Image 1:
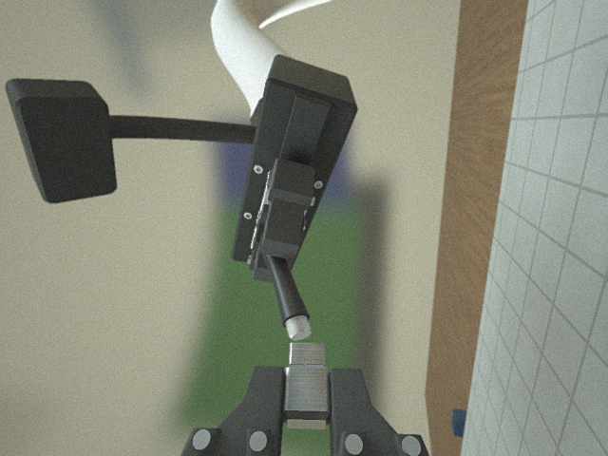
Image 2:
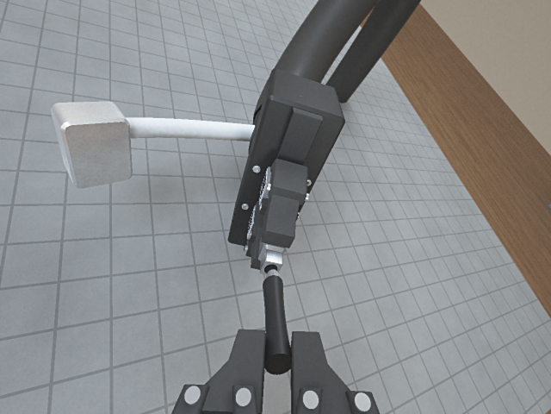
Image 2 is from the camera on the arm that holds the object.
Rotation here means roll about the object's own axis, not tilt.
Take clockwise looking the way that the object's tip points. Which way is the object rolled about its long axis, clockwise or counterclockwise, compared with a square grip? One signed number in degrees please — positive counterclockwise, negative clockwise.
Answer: -15
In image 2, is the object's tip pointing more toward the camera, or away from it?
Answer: away
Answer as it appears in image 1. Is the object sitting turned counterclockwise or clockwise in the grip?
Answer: counterclockwise
